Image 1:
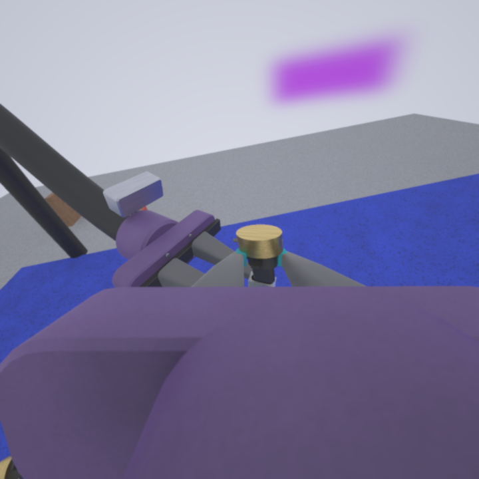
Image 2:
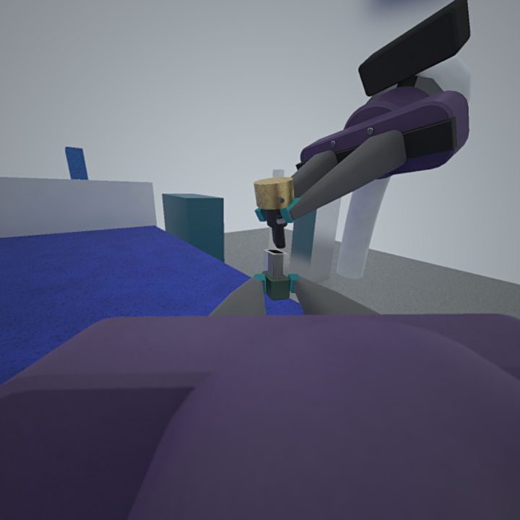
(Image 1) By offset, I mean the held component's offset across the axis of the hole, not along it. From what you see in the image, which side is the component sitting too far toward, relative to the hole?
The right

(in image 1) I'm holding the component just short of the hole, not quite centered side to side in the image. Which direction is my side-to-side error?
Rightward.

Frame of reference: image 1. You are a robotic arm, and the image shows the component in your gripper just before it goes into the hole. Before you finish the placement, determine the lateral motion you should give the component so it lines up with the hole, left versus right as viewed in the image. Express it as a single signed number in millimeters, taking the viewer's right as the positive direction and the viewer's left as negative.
-1.7 mm

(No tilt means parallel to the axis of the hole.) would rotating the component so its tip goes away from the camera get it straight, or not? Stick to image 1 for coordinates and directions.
yes

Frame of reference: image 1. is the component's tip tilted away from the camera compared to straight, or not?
no

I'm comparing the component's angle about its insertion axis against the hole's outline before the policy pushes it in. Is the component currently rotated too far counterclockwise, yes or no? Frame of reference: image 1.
No.

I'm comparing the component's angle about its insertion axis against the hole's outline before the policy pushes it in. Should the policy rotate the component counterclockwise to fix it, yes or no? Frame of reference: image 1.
Yes.

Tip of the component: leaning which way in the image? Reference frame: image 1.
Right

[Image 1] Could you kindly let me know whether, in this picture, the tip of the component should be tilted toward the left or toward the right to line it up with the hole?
The tip should be tilted toward the left.

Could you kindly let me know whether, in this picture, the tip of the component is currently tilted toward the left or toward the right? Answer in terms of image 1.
The tip is tilted toward the right.

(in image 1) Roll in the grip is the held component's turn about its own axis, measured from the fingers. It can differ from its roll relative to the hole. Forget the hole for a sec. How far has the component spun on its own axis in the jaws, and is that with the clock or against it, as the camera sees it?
25 degrees with the clock

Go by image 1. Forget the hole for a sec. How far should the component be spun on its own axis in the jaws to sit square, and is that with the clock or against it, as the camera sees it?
25 degrees against the clock

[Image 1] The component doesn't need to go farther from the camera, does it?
Yes, it does.

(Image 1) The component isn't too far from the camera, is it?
No, it isn't.

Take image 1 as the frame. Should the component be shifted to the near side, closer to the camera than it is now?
No
